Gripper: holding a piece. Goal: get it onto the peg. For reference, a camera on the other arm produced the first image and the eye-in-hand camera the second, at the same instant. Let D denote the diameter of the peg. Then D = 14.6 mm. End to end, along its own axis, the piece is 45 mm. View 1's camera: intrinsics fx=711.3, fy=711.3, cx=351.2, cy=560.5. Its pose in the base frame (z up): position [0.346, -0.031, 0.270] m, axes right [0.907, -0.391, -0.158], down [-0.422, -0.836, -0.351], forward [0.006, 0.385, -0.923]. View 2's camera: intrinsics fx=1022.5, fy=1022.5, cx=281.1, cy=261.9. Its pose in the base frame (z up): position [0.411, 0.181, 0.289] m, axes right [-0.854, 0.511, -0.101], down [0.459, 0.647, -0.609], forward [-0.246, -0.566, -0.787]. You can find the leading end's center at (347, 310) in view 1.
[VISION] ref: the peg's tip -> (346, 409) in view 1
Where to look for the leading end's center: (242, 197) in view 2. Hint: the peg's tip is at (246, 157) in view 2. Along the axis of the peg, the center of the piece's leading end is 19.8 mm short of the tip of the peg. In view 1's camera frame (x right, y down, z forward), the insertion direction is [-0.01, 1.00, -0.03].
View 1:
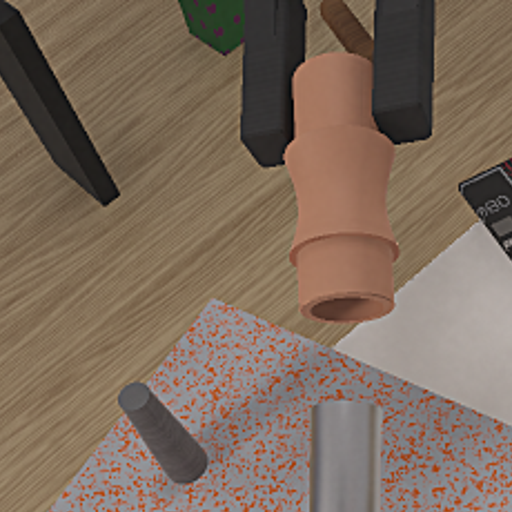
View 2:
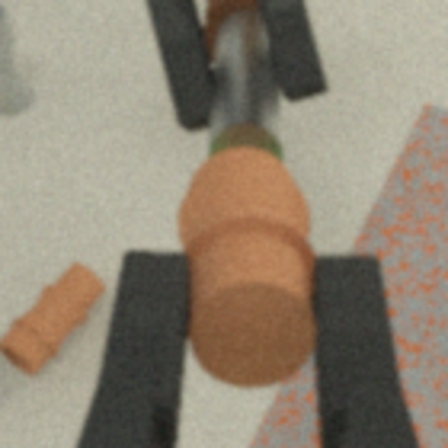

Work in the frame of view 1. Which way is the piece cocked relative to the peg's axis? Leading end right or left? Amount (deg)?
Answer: 4 deg right
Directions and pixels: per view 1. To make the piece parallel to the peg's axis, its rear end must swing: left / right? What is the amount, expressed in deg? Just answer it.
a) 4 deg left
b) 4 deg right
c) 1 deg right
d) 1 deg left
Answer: b
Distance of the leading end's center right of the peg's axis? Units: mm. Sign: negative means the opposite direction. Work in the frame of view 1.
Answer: -0.1
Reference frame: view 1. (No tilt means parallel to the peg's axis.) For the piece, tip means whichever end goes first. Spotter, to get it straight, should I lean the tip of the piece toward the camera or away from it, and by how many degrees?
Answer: Toward the camera, 4°
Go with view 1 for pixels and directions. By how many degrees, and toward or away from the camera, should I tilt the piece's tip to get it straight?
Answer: 4 degrees, toward the camera.
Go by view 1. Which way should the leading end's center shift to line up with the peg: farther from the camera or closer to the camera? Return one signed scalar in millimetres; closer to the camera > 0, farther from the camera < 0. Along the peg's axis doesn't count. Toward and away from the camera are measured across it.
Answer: -2.3
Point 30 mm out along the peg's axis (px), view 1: (348, 265)
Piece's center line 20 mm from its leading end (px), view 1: (342, 209)
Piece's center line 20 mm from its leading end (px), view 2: (246, 251)
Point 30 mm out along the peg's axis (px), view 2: (245, 239)
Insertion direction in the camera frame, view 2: [-0.03, -0.55, 0.84]
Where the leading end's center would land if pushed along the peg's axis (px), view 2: (242, 147)
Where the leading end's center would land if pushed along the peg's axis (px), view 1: (345, 407)
